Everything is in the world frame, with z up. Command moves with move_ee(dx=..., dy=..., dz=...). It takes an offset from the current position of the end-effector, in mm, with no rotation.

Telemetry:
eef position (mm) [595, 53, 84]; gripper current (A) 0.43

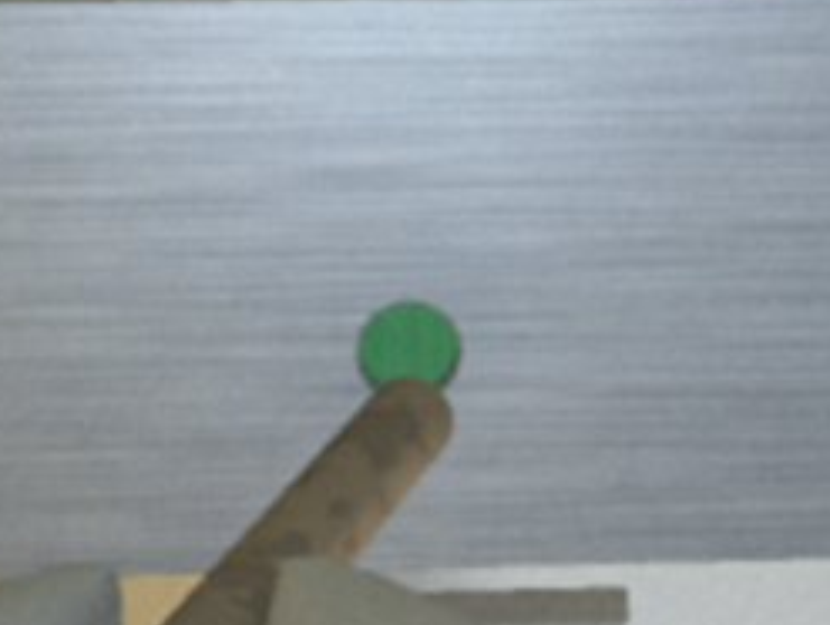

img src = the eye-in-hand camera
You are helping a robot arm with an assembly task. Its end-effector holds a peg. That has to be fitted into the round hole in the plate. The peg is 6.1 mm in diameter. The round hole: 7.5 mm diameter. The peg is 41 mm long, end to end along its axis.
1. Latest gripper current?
0.43 A
